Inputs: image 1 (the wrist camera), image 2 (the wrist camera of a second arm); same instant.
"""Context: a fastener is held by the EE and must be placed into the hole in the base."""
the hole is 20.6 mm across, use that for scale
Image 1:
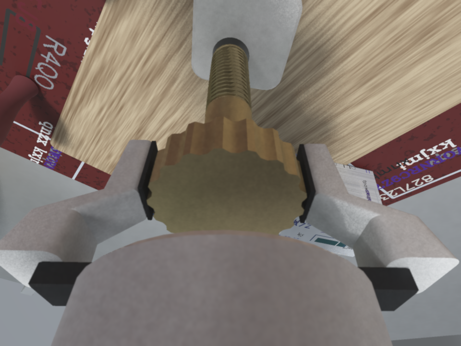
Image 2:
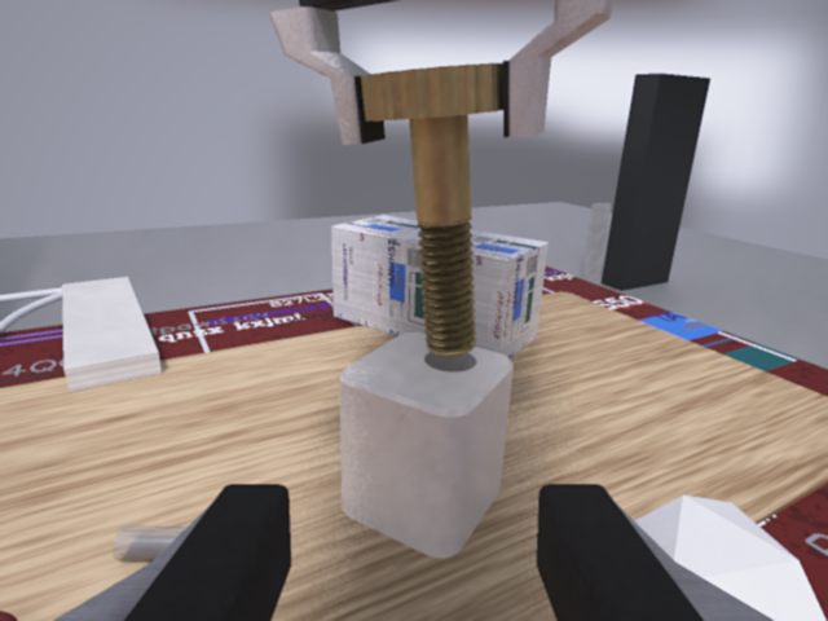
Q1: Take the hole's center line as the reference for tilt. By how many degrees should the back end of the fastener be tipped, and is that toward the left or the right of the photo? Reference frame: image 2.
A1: 6°, toward the right.
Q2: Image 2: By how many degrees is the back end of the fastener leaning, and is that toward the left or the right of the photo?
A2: 6°, toward the left.
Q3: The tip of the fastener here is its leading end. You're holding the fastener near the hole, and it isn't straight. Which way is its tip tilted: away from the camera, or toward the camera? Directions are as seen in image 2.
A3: away
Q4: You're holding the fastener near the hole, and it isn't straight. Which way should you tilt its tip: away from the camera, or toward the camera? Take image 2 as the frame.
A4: toward
